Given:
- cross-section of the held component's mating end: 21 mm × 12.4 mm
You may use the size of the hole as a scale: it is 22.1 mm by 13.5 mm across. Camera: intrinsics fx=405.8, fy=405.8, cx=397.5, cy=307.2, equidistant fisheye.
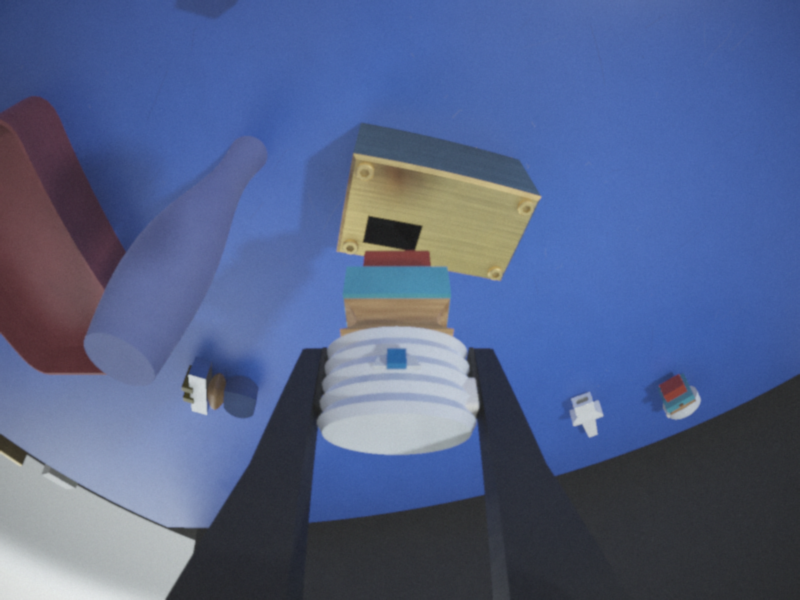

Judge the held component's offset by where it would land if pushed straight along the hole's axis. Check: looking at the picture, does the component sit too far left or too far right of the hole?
Too far right
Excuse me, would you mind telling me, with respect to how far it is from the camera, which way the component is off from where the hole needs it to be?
Too near the camera
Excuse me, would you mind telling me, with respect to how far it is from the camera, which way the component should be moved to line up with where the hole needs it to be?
Farther from the camera
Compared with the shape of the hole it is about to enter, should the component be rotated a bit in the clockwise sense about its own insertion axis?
Yes
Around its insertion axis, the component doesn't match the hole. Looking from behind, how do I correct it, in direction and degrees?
Clockwise by 13°
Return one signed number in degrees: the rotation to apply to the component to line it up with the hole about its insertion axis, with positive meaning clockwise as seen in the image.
13
